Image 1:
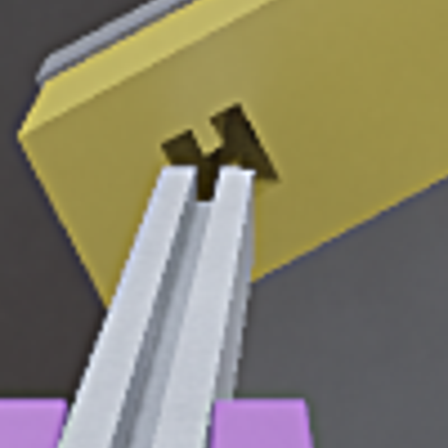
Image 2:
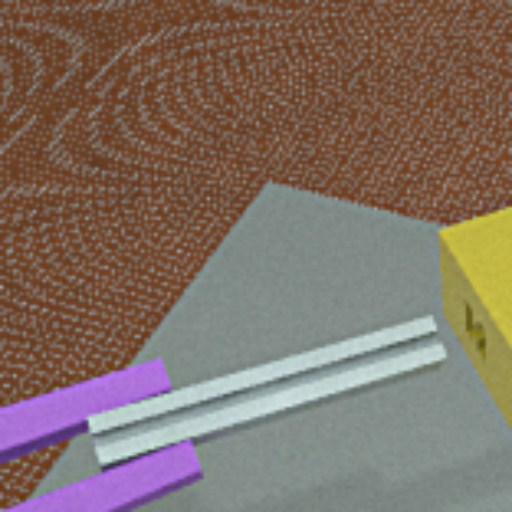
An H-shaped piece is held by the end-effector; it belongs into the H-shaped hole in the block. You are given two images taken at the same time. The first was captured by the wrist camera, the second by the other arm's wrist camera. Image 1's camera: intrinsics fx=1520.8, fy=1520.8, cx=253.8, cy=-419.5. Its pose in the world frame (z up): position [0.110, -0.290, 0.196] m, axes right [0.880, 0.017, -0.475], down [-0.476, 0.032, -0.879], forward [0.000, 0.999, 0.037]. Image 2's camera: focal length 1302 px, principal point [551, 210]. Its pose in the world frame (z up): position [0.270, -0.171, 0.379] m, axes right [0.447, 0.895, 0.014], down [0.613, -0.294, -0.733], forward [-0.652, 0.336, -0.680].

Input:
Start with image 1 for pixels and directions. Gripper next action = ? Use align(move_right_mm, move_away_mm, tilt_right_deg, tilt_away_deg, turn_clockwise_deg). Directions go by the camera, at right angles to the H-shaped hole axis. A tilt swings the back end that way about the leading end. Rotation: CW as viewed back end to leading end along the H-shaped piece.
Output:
align(0.9, -3.0, 2, 3, -28)

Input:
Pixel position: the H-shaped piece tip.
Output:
[207, 214]

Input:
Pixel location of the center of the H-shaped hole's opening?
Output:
[220, 163]

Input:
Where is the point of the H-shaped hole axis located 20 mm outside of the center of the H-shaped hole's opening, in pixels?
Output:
[214, 223]

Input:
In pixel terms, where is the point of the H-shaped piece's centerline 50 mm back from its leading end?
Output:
[162, 393]

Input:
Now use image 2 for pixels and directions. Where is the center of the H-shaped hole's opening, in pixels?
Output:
[475, 331]

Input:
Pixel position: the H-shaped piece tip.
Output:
[435, 342]

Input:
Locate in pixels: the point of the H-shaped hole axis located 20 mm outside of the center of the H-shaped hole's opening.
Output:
[399, 358]

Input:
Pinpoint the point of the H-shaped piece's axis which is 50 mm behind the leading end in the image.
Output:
[235, 403]

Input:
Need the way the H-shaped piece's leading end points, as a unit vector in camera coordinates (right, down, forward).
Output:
[0.89, -0.24, 0.38]

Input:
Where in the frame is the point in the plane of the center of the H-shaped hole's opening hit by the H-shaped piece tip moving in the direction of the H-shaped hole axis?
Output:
[471, 329]

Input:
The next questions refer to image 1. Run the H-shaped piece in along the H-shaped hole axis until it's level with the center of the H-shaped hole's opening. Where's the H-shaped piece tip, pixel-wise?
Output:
[211, 185]
